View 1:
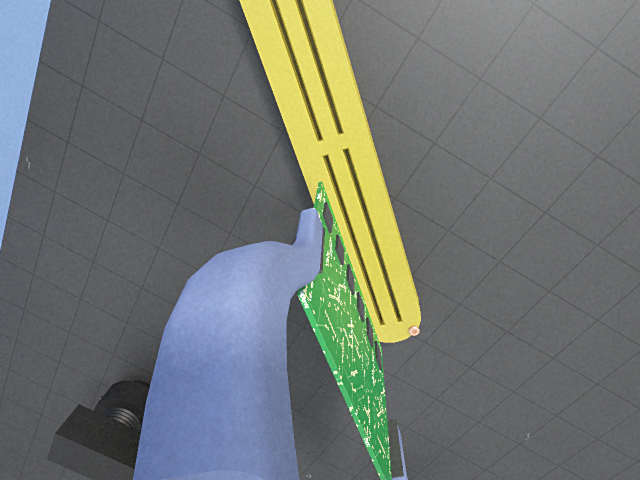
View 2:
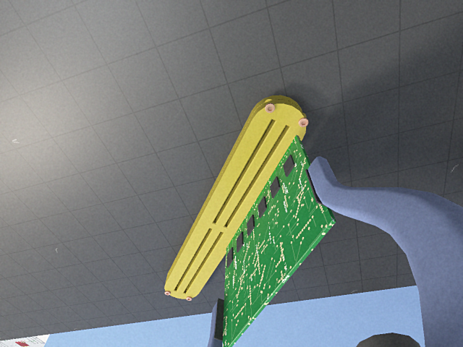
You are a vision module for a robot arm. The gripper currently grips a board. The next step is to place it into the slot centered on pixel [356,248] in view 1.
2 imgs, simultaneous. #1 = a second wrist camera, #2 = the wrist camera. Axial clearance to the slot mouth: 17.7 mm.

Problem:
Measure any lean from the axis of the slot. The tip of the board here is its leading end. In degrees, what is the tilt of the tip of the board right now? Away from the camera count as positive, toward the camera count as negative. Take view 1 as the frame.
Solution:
-5°
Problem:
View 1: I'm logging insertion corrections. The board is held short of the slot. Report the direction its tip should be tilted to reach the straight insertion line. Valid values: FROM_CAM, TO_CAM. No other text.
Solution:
FROM_CAM
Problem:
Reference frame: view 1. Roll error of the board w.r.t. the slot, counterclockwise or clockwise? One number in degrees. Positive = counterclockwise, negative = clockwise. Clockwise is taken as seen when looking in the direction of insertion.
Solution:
-1
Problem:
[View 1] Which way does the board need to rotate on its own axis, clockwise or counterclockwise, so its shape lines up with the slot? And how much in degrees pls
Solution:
1° counterclockwise
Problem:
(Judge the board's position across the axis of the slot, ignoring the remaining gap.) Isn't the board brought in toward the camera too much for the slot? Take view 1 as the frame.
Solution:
No
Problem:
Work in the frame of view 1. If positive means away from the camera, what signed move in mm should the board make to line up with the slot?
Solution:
-4 mm
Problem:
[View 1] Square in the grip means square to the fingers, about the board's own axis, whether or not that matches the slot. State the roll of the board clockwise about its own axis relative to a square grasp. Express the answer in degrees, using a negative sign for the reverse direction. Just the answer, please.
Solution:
0
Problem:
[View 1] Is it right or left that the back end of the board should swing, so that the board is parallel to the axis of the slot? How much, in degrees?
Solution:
3° left
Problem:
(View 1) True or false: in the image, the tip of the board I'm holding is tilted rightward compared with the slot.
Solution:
False
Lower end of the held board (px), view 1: [353, 274]
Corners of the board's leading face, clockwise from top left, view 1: [320, 187], [324, 186], [380, 345], [377, 345]
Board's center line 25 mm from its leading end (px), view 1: [353, 313]
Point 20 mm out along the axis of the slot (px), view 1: [353, 269]
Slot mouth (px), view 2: [252, 183]
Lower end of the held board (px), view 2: [258, 198]
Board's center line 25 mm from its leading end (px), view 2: [261, 226]
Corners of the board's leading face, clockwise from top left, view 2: [293, 138], [296, 139], [229, 246], [227, 245]
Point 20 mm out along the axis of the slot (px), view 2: [253, 204]
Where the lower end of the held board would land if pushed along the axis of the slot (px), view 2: [256, 180]
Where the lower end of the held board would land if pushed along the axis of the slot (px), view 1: [355, 255]
